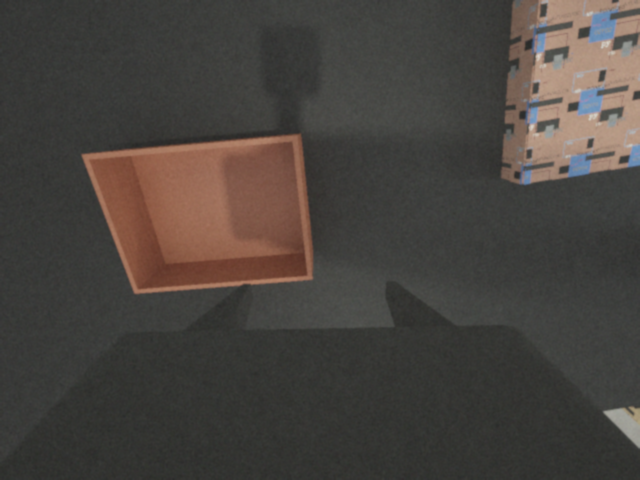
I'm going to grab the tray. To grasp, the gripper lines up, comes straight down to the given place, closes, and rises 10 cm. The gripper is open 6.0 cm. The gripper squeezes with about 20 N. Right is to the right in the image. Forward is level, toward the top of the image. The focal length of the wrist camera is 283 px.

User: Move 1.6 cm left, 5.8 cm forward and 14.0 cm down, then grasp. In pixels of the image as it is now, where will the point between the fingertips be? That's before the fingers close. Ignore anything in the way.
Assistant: (297, 140)

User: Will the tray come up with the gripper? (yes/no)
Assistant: no

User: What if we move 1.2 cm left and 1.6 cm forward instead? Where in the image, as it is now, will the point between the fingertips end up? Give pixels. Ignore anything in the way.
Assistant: (291, 257)

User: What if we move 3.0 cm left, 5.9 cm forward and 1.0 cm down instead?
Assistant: (244, 150)

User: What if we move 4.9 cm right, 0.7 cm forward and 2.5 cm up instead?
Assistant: (456, 309)

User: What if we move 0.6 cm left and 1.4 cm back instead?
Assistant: (305, 316)
